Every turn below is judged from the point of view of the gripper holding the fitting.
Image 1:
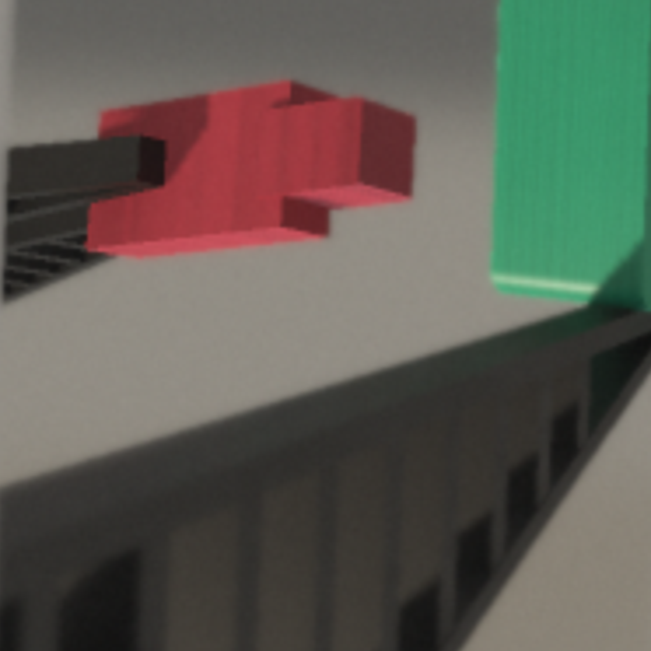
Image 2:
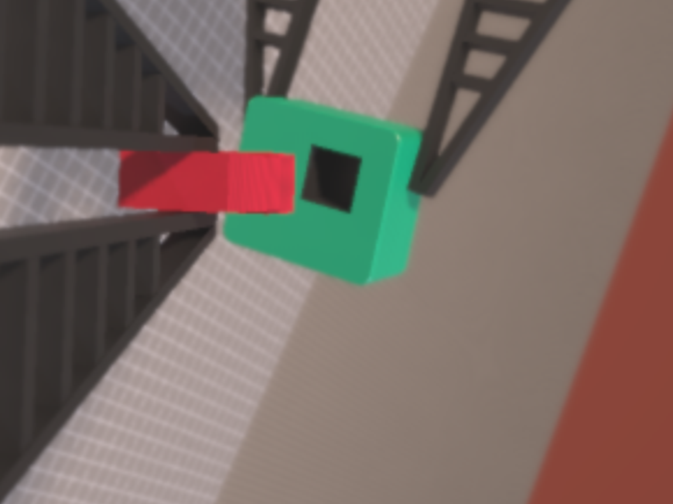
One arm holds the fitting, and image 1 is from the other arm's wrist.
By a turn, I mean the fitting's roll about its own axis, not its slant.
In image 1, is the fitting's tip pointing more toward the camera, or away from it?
toward

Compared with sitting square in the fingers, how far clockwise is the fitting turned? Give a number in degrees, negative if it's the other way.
0
